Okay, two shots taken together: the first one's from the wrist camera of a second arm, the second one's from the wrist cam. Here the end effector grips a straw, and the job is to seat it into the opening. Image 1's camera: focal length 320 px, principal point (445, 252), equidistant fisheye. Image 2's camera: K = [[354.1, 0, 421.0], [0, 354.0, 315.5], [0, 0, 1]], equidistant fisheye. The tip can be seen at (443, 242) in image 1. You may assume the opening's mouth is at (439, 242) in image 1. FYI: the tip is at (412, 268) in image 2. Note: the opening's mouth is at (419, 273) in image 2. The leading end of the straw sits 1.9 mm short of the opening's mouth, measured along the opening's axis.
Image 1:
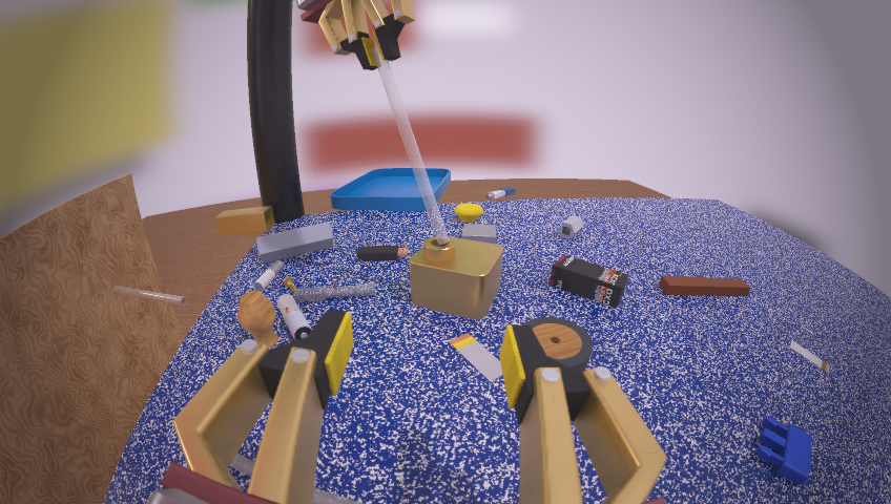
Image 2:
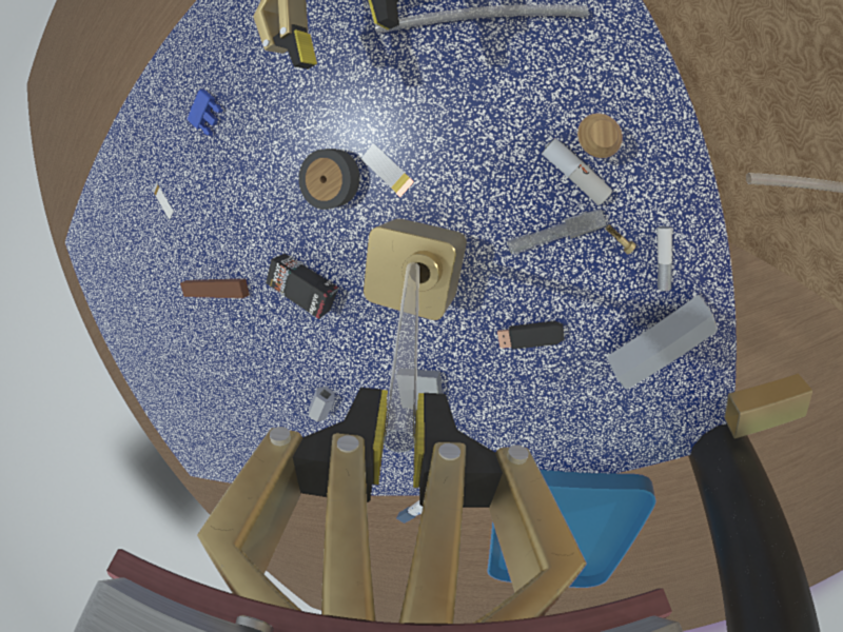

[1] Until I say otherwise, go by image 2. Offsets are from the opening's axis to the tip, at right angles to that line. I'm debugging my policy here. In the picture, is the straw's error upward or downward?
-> Upward

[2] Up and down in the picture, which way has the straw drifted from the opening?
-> Up

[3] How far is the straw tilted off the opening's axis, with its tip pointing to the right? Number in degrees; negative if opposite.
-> -18

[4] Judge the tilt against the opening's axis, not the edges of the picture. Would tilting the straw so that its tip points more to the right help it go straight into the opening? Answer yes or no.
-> yes
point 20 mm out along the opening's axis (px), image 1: (439, 216)
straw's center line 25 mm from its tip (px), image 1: (432, 210)
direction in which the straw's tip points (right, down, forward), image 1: [0.30, 0.89, 0.34]
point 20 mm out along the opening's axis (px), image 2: (408, 283)
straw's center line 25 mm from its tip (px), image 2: (411, 281)
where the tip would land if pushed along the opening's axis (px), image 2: (413, 267)
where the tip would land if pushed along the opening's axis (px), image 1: (443, 244)

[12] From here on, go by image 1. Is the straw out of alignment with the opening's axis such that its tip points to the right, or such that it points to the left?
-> right

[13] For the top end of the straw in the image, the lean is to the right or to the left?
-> left

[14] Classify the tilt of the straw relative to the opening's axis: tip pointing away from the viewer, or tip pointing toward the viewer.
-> toward

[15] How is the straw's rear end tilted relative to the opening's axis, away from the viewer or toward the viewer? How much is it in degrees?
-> 4° away
